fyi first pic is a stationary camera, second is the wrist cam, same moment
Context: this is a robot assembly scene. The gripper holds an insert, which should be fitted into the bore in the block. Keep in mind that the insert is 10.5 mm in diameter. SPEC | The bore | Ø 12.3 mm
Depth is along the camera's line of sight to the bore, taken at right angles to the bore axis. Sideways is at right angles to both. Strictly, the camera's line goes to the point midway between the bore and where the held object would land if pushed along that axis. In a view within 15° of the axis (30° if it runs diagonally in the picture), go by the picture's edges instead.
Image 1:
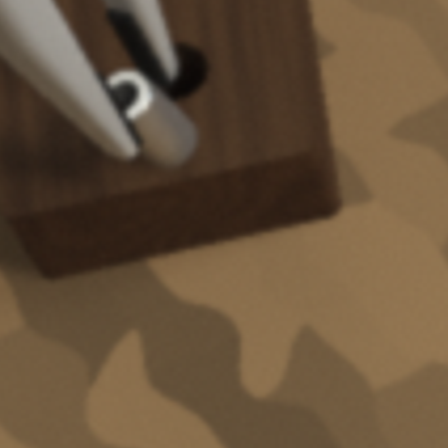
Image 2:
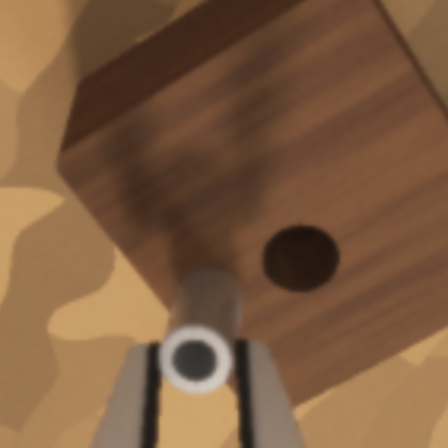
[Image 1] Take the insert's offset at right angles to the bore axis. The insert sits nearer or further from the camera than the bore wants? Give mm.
Nearer, 14.1 mm.

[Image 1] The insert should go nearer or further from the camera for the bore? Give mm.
Further, 14.1 mm.

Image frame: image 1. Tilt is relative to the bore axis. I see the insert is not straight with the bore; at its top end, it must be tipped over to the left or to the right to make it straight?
It must be tipped to the right.

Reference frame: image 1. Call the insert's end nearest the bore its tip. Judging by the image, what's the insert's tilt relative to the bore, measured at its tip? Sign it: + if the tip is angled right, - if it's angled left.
11°

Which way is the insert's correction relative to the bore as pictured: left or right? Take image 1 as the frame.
Right

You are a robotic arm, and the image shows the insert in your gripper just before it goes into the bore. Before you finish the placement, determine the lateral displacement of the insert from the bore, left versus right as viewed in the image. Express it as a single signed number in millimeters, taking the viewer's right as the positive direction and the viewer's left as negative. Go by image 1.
-6.5 mm
